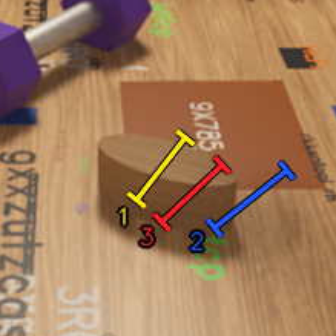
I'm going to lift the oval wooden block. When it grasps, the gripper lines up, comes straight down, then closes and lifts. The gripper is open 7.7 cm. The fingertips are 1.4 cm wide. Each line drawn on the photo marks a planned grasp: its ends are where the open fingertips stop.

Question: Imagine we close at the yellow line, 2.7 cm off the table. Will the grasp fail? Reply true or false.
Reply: false
